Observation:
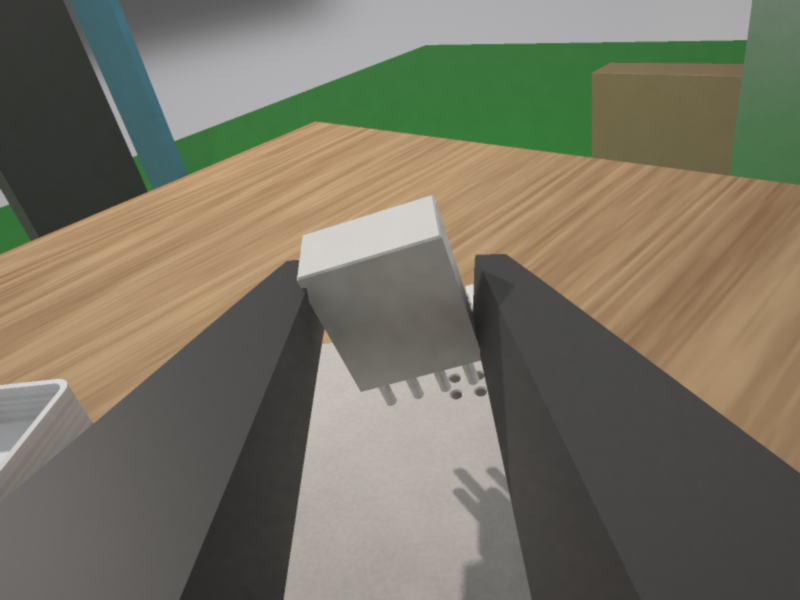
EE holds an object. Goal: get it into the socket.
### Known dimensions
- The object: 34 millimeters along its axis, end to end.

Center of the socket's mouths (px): [492, 381]
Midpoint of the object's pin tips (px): [430, 380]
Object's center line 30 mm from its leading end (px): [375, 255]
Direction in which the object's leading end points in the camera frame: [0.31, 0.71, 0.63]
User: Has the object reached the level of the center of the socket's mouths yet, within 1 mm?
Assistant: No
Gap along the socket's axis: 12.8 mm
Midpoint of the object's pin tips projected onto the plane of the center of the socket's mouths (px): [440, 430]
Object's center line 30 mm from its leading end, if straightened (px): [401, 234]
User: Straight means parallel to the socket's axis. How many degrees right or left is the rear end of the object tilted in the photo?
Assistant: 8° left.
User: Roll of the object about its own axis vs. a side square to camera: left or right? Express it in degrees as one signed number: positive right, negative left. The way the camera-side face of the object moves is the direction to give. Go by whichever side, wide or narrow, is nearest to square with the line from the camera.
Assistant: -12
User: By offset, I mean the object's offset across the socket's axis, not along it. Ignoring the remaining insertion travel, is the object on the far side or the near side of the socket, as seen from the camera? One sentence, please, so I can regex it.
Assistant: It is on the near side.
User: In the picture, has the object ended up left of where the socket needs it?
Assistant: Yes
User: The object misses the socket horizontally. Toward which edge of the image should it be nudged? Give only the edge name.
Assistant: right
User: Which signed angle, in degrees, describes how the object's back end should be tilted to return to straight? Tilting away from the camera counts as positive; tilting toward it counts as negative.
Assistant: +8°
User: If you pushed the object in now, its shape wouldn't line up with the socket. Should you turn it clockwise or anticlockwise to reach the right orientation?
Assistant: Turn it clockwise.
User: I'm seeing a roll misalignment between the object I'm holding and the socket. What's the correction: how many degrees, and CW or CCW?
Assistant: 3° CW
